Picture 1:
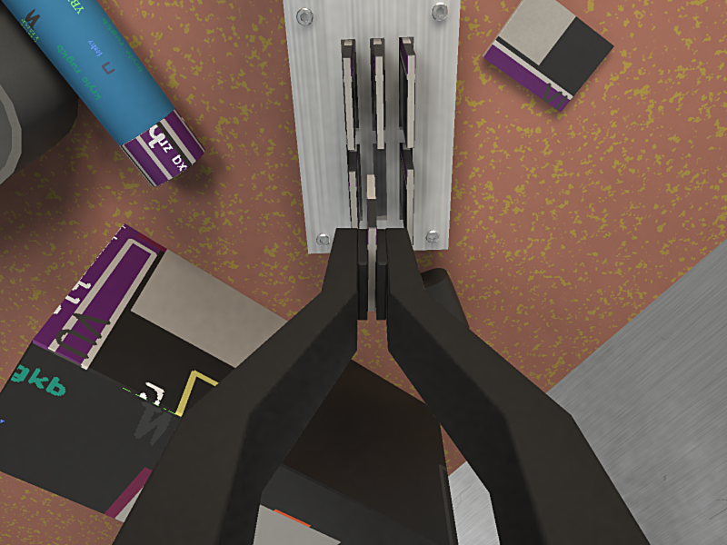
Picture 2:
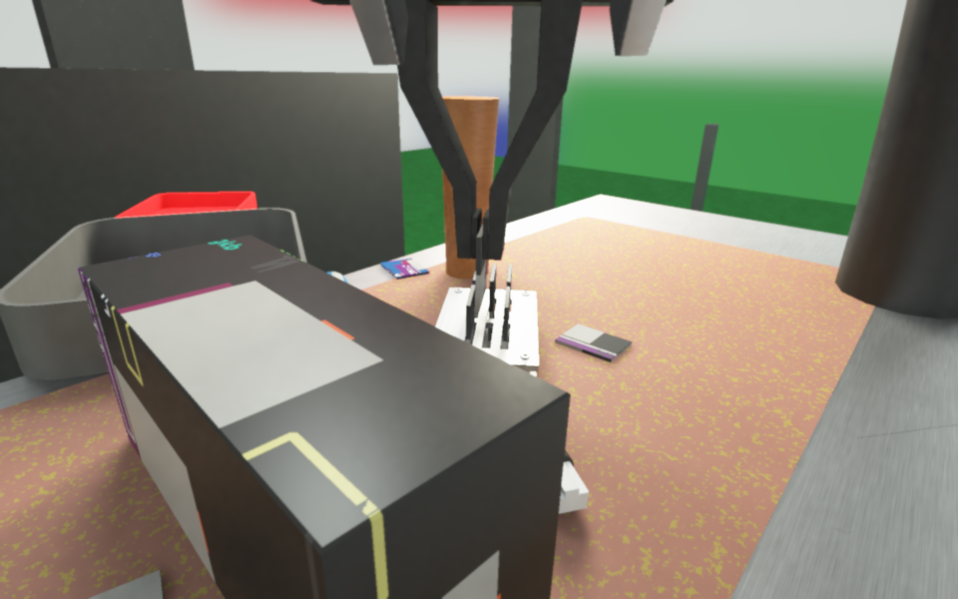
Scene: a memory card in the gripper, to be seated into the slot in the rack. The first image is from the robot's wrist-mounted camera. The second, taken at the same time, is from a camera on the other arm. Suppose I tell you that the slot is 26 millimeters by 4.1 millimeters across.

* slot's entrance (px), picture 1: [380, 183]
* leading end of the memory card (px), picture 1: [370, 213]
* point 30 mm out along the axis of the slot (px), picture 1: [383, 227]
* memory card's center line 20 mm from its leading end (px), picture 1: [371, 247]
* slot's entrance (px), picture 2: [487, 334]
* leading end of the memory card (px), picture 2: [480, 300]
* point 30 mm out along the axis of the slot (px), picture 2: [489, 272]
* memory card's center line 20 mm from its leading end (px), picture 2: [481, 256]
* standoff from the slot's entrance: 17.7 mm
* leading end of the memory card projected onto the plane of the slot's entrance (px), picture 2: [480, 336]
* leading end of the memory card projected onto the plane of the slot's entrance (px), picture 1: [369, 189]

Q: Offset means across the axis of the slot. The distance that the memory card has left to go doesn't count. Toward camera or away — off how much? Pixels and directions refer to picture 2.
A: 1.6 mm toward the camera.

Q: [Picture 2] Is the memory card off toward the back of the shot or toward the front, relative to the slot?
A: Toward the front

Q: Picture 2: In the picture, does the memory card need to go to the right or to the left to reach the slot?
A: It needs to go to the right.

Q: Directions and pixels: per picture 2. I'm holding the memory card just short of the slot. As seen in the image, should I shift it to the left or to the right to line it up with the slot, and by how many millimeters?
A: To the right, 3.5 mm

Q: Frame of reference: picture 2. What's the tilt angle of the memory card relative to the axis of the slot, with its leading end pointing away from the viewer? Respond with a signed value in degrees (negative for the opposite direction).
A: 0
